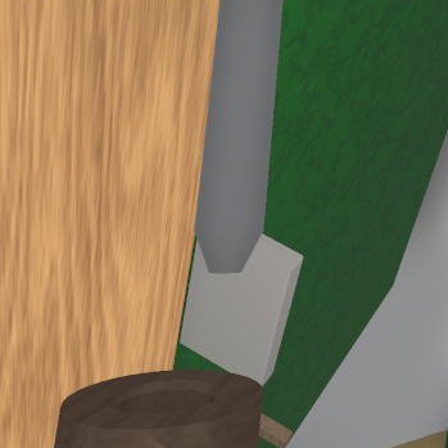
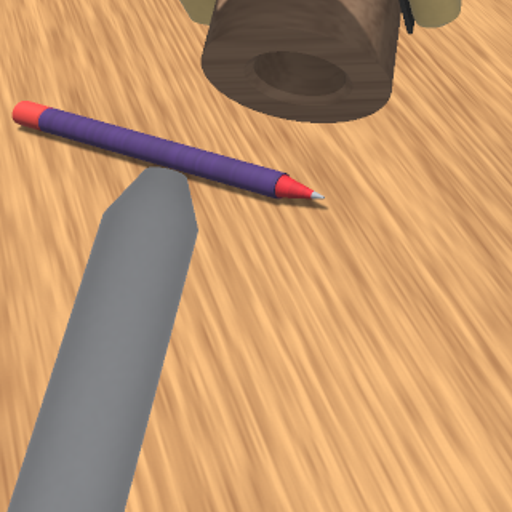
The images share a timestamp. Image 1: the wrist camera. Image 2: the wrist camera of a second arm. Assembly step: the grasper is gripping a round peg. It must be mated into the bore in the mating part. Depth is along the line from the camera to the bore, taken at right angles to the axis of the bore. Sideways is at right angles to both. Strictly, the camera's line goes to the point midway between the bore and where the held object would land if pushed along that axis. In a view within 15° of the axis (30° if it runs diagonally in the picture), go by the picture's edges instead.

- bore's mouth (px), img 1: (167, 395)
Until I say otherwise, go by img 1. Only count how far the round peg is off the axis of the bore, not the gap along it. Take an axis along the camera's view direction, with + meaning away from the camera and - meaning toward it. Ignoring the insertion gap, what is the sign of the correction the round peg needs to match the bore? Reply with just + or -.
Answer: -
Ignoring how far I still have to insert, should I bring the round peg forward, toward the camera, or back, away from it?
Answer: I should bring it forward.
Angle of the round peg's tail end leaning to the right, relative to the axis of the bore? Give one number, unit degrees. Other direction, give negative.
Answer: -1
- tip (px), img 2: (165, 174)
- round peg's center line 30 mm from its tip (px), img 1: (246, 53)
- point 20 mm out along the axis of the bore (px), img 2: (266, 252)
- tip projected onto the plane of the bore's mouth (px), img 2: (190, 81)
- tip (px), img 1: (225, 272)
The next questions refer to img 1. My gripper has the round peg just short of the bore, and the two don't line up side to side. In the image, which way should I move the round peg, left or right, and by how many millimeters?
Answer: Left, 4.7 mm
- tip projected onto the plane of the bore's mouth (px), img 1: (214, 365)
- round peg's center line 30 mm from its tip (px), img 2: (73, 491)
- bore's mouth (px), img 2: (299, 80)
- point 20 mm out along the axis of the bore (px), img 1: (192, 207)
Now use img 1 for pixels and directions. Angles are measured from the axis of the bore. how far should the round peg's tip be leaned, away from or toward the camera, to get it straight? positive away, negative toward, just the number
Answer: +3°
